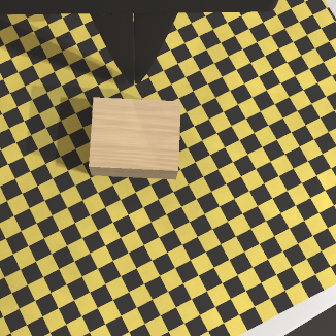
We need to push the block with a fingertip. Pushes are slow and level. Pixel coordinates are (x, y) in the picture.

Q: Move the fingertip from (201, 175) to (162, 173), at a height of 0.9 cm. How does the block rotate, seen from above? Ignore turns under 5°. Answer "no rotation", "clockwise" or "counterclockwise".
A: clockwise
